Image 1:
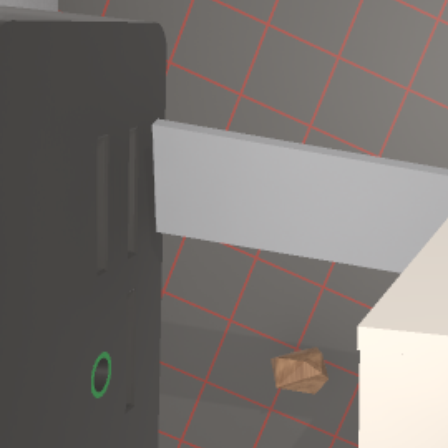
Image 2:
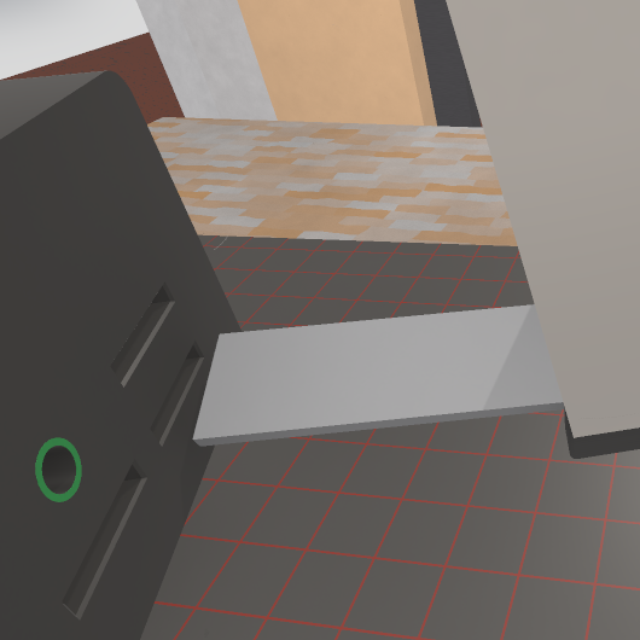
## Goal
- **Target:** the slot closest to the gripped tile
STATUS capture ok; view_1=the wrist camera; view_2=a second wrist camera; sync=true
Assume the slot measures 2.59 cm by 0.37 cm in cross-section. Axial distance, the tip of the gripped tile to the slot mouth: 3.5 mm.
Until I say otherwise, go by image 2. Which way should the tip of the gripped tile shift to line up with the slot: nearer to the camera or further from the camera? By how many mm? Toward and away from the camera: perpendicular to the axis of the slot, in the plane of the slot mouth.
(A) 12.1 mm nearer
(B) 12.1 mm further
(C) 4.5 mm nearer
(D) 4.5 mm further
C
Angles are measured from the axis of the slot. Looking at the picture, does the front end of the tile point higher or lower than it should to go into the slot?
higher
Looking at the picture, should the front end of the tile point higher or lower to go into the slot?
lower
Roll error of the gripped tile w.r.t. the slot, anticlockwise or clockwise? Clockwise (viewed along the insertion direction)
Anticlockwise
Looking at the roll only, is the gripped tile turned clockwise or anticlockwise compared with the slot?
Anticlockwise
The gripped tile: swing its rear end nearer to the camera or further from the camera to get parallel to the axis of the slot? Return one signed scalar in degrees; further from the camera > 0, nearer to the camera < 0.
3
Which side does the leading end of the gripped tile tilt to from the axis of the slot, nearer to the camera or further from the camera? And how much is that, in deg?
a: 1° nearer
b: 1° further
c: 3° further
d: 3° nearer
c
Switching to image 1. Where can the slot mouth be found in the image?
[133, 193]
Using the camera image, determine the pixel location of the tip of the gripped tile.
[156, 176]
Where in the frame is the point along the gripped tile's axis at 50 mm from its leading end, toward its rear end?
[394, 217]
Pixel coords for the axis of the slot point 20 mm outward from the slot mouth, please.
[230, 203]
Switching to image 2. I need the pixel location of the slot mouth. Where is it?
[179, 389]
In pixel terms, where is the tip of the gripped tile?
[209, 387]
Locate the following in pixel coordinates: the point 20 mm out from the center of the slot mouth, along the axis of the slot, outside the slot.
[284, 375]
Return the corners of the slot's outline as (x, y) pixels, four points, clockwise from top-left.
[195, 343], [202, 357], [161, 443], [152, 428]
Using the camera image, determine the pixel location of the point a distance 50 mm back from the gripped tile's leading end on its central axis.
[455, 363]
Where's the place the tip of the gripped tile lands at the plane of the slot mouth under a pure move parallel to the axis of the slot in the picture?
[191, 390]
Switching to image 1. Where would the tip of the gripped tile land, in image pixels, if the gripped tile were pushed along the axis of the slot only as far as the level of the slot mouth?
[139, 174]
